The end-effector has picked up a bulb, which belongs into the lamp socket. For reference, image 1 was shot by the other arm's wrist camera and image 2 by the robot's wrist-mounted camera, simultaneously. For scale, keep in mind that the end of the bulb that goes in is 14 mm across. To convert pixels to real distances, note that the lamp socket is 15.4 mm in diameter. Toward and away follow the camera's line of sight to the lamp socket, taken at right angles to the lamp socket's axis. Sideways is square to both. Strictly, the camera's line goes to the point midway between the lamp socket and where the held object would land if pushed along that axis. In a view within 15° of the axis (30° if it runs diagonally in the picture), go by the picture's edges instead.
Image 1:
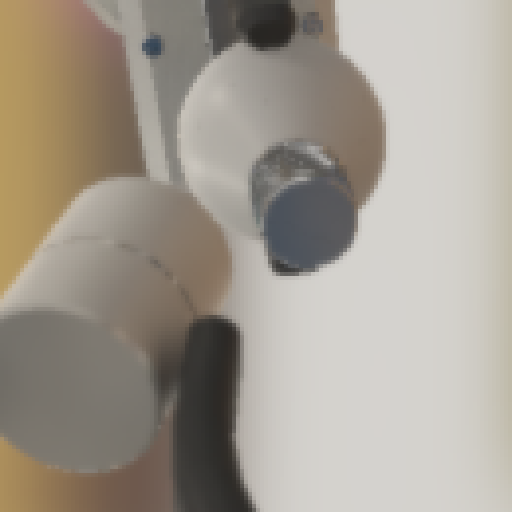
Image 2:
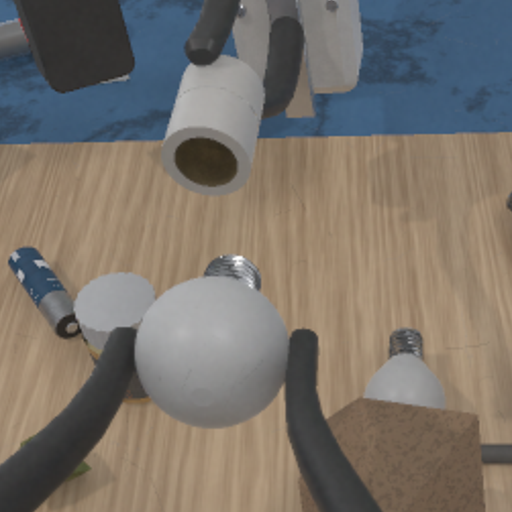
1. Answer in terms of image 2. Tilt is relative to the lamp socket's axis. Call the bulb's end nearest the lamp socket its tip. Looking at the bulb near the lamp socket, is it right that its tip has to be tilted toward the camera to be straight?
Yes

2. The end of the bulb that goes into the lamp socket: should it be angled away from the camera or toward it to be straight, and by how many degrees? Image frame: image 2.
Toward the camera, 20°

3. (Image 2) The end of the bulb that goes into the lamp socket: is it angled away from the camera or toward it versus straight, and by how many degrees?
Away from the camera, 20°

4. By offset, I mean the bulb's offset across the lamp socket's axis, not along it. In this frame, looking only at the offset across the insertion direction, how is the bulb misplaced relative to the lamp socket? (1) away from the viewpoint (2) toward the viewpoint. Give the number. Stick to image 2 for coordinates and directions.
1

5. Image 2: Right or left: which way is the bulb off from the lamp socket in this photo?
It's off to the right.

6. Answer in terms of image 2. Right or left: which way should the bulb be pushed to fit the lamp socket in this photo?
It should be pushed to the left.
